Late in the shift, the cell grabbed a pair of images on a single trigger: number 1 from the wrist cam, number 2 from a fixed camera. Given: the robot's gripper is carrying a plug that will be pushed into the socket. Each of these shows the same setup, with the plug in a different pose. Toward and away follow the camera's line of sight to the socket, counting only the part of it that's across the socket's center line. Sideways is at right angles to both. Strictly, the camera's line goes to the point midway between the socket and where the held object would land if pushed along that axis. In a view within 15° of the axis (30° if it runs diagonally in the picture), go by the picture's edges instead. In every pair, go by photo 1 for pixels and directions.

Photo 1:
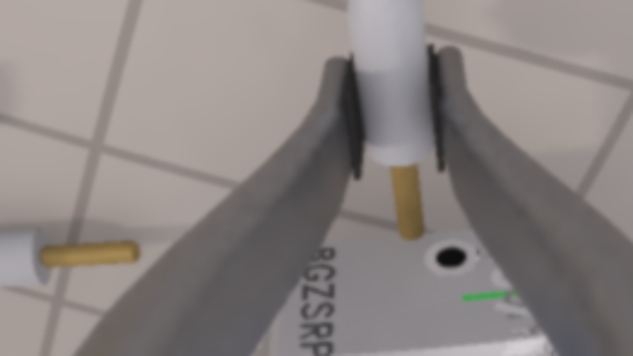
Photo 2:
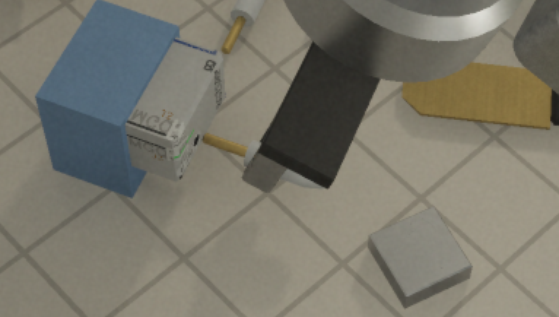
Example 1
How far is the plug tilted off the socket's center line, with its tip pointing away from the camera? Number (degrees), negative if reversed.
0.0
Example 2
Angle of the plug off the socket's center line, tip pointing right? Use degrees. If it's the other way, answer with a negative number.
0.1
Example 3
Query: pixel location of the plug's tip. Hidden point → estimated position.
(412, 234)
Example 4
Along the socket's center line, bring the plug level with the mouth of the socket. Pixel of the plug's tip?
(412, 235)

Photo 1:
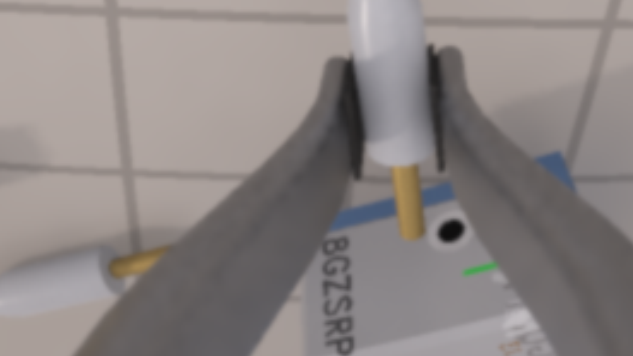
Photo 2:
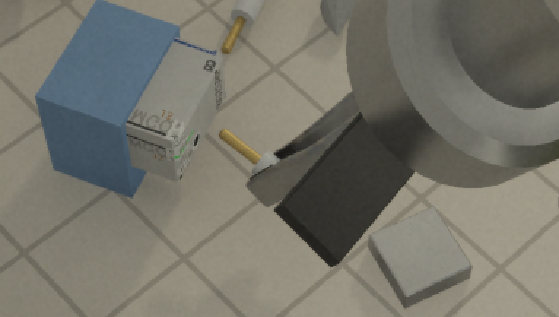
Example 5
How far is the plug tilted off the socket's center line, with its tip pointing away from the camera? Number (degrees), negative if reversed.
-6.0
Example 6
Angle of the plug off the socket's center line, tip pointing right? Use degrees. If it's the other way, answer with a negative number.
-17.1
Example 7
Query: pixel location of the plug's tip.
(413, 234)
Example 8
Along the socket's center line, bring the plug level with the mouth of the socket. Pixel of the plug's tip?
(430, 261)

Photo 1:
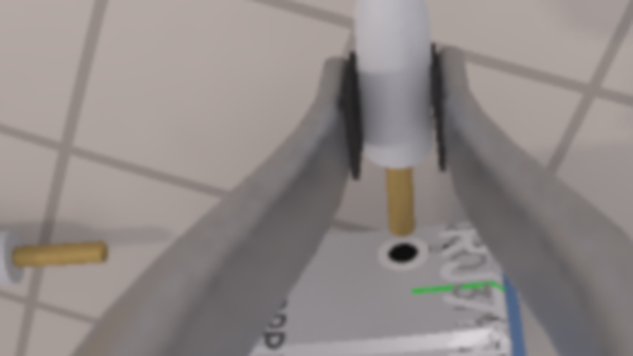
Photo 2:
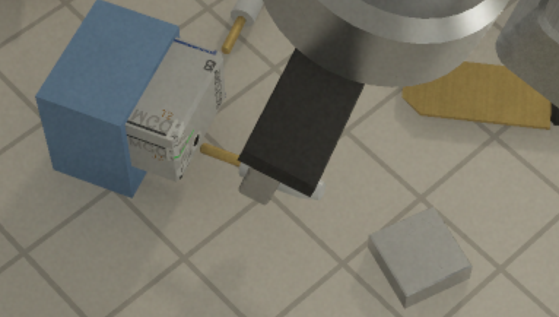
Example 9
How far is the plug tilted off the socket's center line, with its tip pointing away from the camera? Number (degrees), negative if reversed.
5.6
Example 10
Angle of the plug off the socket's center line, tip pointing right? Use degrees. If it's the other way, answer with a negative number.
-3.4
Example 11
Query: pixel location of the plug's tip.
(401, 230)
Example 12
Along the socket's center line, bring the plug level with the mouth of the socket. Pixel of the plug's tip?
(403, 239)

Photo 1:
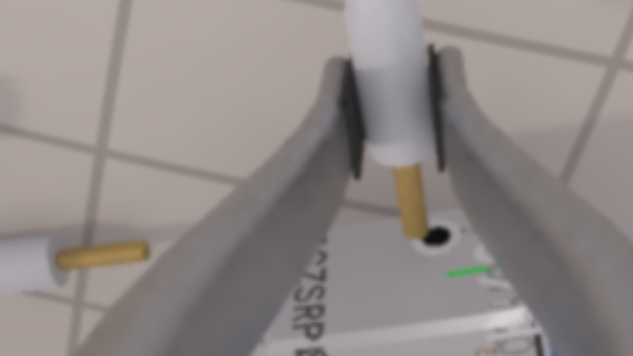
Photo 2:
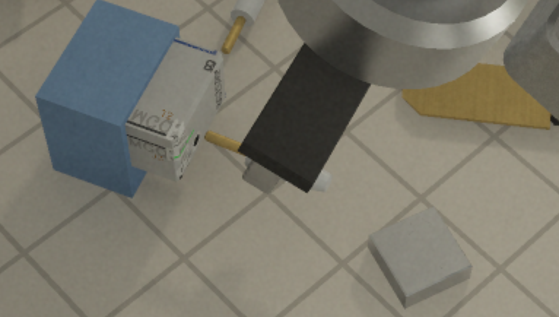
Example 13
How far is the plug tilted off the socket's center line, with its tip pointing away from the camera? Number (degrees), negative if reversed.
0.9
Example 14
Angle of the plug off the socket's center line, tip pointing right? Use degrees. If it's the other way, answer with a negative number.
-2.8
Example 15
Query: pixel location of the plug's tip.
(416, 233)
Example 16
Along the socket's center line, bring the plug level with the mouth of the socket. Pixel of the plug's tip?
(419, 245)

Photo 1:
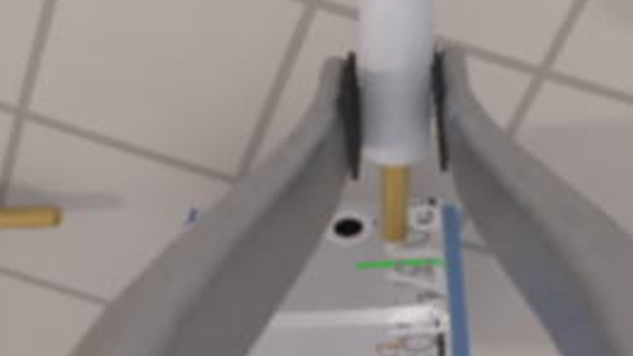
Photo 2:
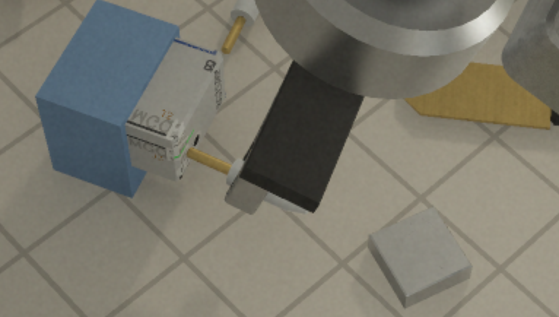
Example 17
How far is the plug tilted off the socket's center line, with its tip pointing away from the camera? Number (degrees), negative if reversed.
-0.7
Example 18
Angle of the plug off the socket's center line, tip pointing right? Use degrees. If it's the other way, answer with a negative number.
-4.4
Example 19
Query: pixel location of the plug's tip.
(394, 237)
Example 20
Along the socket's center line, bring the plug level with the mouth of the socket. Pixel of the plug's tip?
(394, 238)

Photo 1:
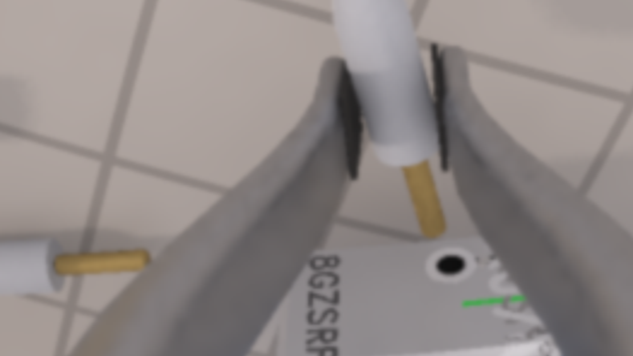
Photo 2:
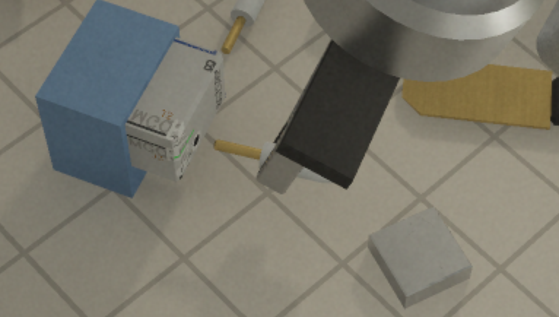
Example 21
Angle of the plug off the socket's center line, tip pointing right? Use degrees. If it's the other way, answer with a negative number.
7.4
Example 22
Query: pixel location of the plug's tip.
(434, 231)
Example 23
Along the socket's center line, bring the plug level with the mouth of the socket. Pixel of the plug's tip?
(438, 260)
